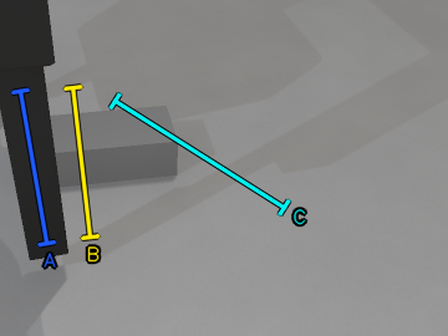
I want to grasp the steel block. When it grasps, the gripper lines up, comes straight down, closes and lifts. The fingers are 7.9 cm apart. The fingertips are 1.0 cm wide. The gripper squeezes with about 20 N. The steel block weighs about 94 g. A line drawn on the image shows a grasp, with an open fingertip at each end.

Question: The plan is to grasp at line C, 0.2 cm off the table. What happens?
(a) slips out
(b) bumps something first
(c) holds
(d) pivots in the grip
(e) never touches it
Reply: a
